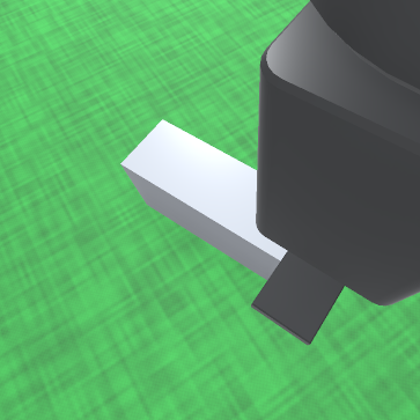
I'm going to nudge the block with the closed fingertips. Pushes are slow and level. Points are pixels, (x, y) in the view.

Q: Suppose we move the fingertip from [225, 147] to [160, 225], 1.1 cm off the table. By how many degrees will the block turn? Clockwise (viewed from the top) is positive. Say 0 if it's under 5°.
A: -53
